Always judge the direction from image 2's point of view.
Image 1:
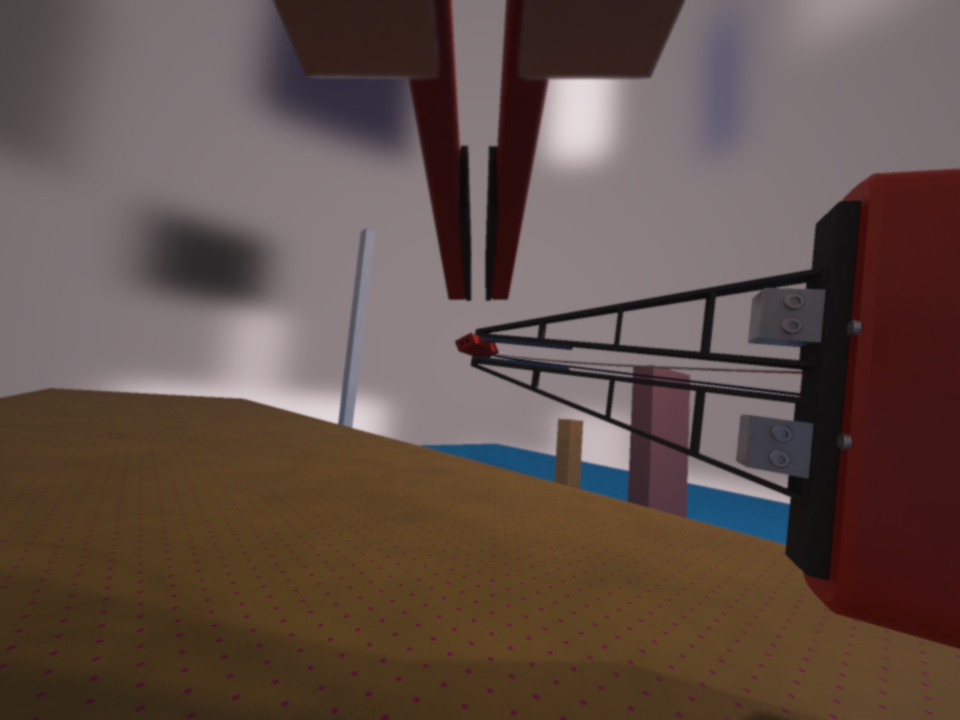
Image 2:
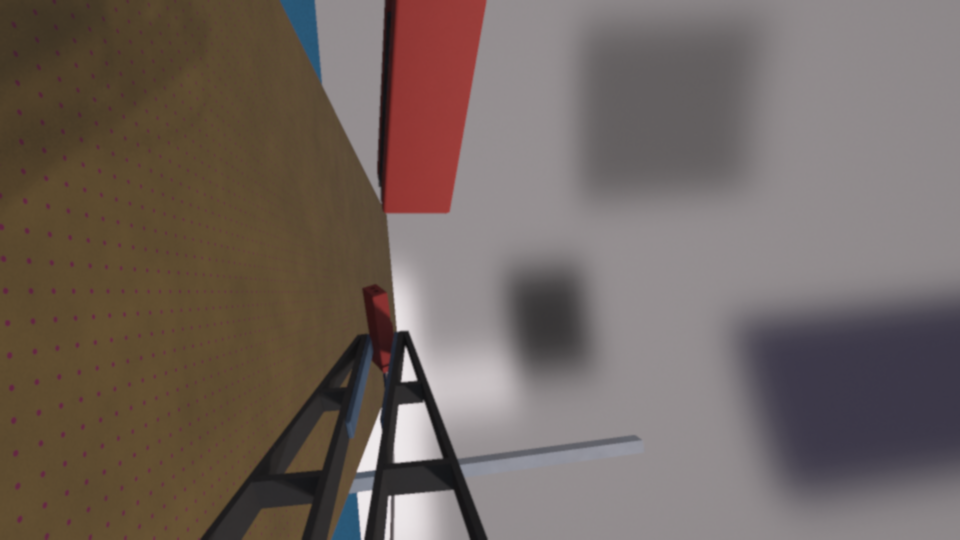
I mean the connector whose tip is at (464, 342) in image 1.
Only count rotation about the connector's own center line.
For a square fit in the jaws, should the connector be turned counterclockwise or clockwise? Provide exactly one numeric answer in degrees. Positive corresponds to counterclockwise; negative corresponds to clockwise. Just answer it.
-32
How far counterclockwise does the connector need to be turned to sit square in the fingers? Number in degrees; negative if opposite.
-32
